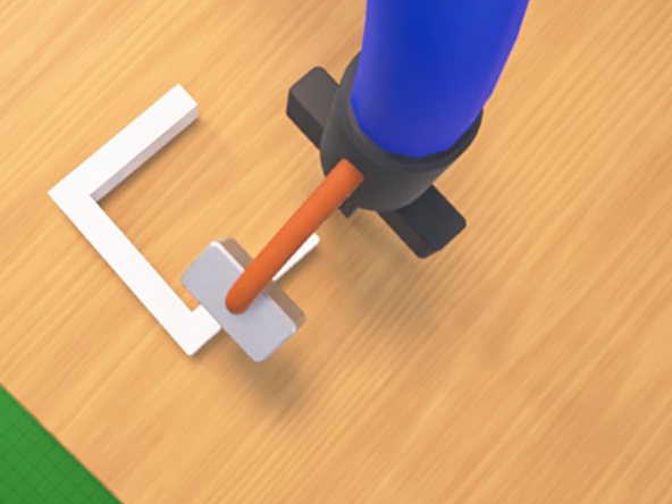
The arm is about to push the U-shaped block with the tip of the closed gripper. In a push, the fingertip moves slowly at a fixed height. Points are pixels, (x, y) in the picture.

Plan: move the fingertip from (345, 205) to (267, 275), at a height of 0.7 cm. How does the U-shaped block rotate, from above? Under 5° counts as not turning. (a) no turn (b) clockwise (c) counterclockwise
b
